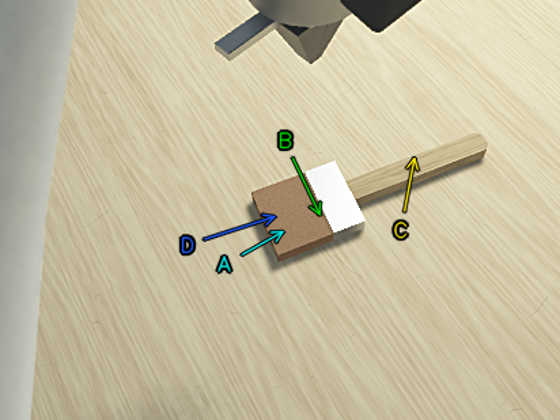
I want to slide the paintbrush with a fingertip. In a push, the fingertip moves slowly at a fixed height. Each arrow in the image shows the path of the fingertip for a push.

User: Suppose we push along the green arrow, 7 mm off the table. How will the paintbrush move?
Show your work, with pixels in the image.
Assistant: The push goes from [292, 157] to [319, 214].
In the image, it goes mostly down.
The center of mass is at [350, 193].
The push's line passes left of the center of mass.
Pushing down, left of the center of mass, turns it counterclockwise.
Answer: It slides, and turns counterclockwise by about 20° (seen from above).
